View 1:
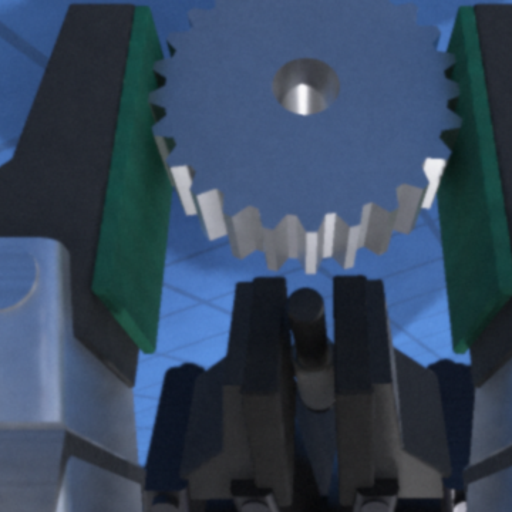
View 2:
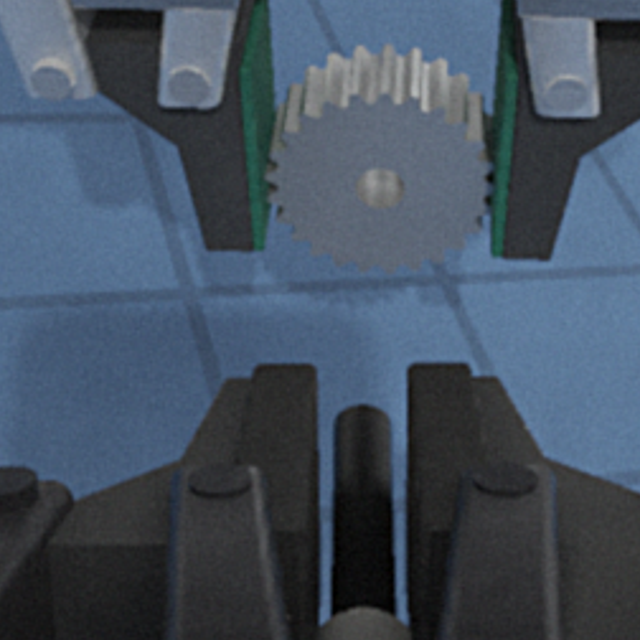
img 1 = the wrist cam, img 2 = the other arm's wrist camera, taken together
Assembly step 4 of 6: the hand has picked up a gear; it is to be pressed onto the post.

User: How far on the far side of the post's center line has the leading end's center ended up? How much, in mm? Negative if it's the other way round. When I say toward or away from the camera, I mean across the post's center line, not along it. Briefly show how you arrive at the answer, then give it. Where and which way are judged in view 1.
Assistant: View 1: leading end at (305, 139), post at (305, 304)
View 2: leading end at (380, 188), post at (362, 422)
Let g be the gap along the axis, d the offset away from view 1's camera, and s the offset to the right in view 1
s ≈ 2.7 mm
In view 1 it looks 16.1 mm out along the axis: 0.34 g + 0.94 d - 0.03 s = 16.1
In view 2 it looks 28.6 mm out along the axis: 0.71 g - 0.7 d - 0.08 s = 28.6
Solving: g = 42.4 mm, d = 1.9 mm
=> 1.9
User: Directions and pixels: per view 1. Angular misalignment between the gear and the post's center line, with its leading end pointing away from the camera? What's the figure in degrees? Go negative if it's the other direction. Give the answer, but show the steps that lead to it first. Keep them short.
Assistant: If it were straight, the gear would be seen about 32° from end-on
It's seen about 29° from end-on
Its rear end leans 32 - 29 = 3° toward the camera, so its leading end points away from the camera
=> 3
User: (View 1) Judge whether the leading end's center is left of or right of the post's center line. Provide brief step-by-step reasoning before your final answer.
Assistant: Leading end at (305, 139), post at (305, 304)
Gap along the axis ≈ 42.3 mm
Pushed straight on, it lands at (321, 289)
Its miss has a component of 17.8 px right
Scale that way ≈ 6.67 px/mm
Offset = 17.8 / 6.67 = 2.7 mm
=> Right
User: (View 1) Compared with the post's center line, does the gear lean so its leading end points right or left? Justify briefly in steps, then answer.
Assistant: Leading end at (305, 139)
10 mm back along its center line: (306, 85)
If it were straight, that would be at (299, 81)
The difference has a component of 5.5 px right
At about 11.02 px/mm, that's 5.5 / 11.02 = 0.5 mm
Its rear end leans asin(0.5 / 10) = 3° that way, so its leading end points left
=> Left
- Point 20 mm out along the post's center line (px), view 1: (296, 250)
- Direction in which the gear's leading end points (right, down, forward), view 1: [0.00, 0.52, 0.86]
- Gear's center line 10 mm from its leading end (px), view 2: (383, 140)
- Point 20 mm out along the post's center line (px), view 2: (361, 290)
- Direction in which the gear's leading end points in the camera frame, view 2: [-0.05, 0.70, -0.71]
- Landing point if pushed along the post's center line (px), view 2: (386, 438)
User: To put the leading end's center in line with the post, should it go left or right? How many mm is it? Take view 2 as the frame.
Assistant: 2.4 mm left
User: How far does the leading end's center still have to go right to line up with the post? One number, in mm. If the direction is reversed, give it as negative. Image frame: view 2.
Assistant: -2.4
